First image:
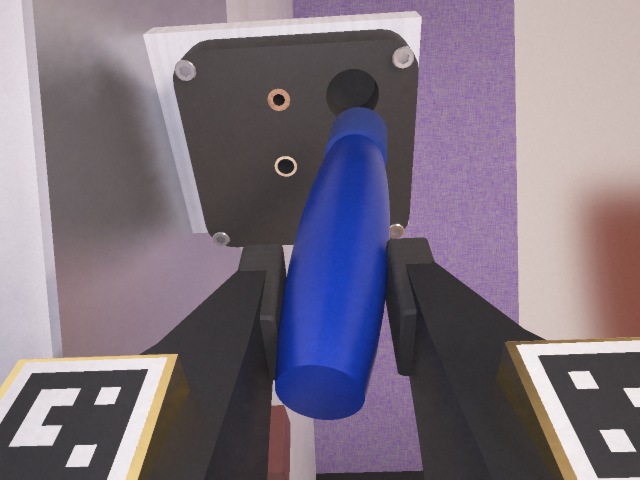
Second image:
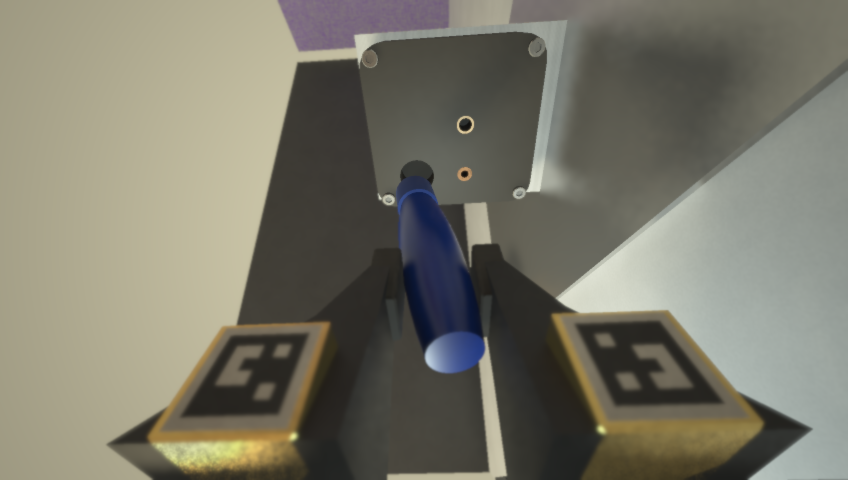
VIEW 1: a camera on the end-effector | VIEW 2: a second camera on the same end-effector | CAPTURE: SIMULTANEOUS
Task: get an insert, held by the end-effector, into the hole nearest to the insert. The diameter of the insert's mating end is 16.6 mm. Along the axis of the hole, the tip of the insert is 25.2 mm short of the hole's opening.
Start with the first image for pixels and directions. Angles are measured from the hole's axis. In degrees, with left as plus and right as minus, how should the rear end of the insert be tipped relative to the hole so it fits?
-8°
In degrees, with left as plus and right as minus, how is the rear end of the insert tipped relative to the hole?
+8°
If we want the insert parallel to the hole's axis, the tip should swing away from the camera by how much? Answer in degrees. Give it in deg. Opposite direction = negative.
+1
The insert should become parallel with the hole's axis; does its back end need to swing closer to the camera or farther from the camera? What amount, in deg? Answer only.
Closer, 1 deg
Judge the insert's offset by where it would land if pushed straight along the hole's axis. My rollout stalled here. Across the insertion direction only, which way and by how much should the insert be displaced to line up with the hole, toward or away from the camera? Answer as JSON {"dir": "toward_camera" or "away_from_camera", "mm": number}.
{"dir": "toward_camera", "mm": 3}
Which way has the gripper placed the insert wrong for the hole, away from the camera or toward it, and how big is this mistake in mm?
Away from the camera, 3 mm.
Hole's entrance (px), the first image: (352, 95)
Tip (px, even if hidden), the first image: (359, 133)
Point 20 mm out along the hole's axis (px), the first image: (356, 117)
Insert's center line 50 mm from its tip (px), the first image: (343, 236)
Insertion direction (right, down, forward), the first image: [0.01, -0.56, 0.83]
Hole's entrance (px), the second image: (417, 176)
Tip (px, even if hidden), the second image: (414, 192)
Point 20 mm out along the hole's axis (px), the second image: (416, 193)
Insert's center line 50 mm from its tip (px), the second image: (430, 254)
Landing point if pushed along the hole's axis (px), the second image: (415, 171)
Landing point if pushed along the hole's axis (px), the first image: (353, 104)
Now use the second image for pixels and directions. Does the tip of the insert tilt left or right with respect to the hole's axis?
Left
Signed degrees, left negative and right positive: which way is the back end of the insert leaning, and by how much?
+7°
